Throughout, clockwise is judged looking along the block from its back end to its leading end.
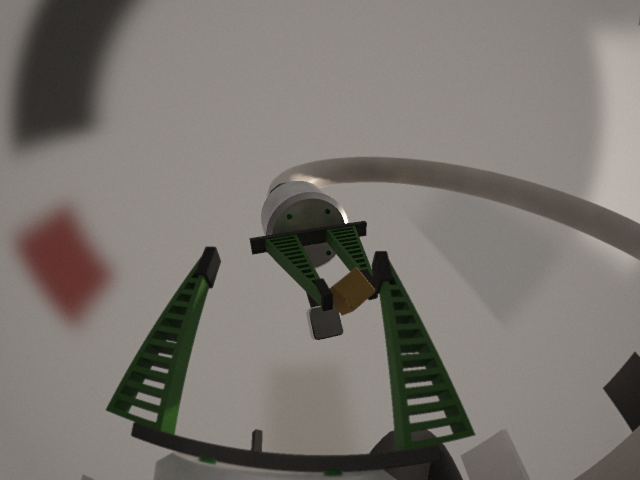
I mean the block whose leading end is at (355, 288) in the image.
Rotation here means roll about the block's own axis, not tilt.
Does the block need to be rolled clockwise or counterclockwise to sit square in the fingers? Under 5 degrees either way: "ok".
counterclockwise

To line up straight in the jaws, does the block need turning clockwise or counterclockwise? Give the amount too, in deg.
counterclockwise, 25 degrees
